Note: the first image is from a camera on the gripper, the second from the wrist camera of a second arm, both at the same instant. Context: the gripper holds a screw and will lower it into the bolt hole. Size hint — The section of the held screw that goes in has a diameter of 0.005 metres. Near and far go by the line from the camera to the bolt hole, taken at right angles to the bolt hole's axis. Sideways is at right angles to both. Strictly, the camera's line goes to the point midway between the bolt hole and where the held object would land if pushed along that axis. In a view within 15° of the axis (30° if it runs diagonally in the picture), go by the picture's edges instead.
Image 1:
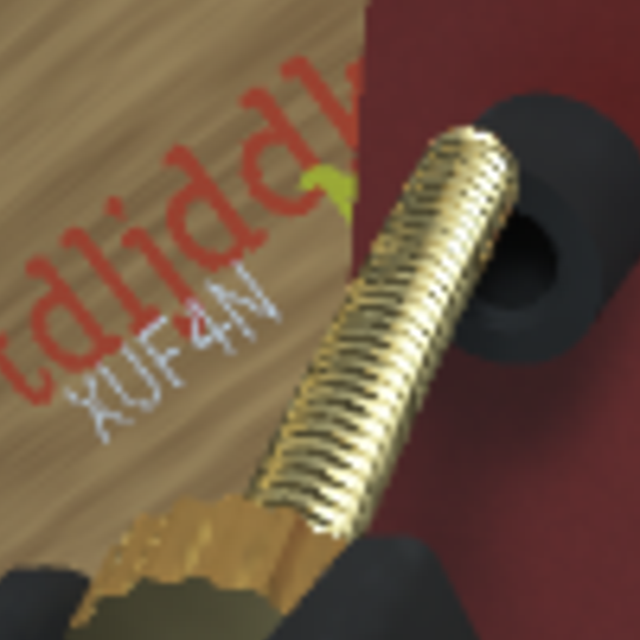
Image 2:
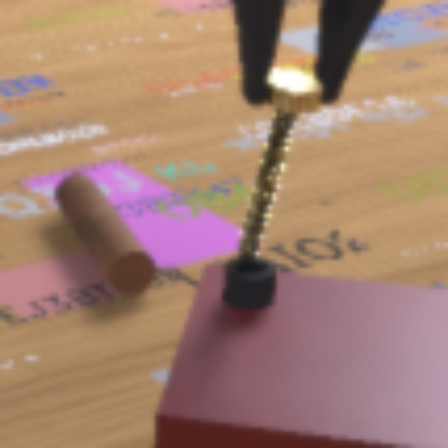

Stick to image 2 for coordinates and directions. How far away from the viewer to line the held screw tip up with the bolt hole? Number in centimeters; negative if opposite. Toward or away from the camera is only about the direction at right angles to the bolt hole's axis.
-0.5

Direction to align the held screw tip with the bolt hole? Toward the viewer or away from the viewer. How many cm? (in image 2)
Toward, 0.5 cm

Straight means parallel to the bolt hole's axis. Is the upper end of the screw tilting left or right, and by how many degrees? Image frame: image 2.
Right, 10 degrees

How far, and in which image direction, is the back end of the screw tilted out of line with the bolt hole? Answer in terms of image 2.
10° to the right

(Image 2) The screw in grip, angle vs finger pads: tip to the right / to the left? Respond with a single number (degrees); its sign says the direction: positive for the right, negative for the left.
-9
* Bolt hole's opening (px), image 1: (496, 264)
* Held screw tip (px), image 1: (470, 172)
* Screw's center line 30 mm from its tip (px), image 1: (286, 554)
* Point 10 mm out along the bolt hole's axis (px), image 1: (411, 371)
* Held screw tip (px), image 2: (246, 254)
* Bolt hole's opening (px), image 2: (251, 266)
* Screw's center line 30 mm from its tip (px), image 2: (282, 124)
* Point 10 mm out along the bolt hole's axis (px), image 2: (254, 222)
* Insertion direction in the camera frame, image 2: [-0.02, 0.89, 0.45]
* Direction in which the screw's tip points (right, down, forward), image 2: [-0.19, 0.86, 0.47]
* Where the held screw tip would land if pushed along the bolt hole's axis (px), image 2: (246, 256)
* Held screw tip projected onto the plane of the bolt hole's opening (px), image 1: (475, 167)
